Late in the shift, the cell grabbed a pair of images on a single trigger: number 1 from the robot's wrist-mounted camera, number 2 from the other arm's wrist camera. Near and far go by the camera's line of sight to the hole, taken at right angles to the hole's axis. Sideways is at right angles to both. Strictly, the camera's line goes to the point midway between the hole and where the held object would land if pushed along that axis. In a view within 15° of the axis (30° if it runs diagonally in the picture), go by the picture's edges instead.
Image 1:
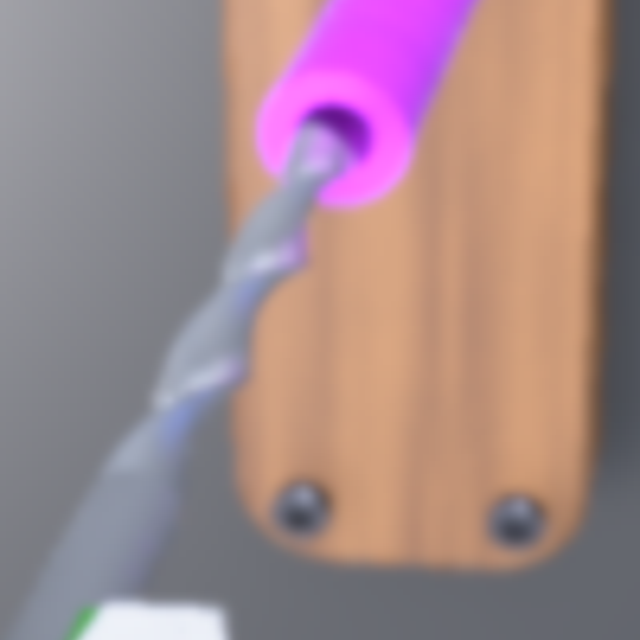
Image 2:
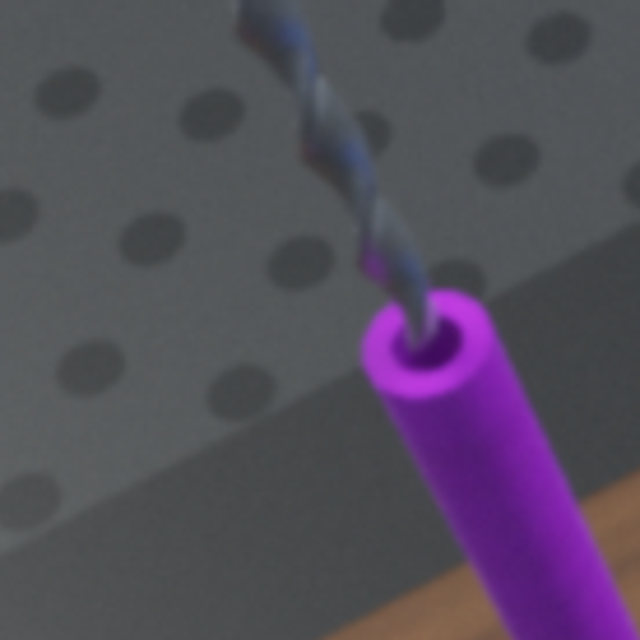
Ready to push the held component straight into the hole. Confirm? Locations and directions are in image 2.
Yes. It's lined up and straight, so slide it straight in.
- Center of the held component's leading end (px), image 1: (326, 148)
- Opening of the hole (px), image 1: (334, 138)
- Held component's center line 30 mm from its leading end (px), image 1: (124, 528)
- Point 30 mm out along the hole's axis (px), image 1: (138, 508)
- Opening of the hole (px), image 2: (427, 343)
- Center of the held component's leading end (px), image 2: (422, 325)
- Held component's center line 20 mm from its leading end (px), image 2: (299, 82)
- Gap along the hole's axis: 1.5 mm
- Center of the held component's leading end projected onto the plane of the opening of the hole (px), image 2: (430, 341)
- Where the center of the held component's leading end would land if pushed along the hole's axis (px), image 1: (333, 134)
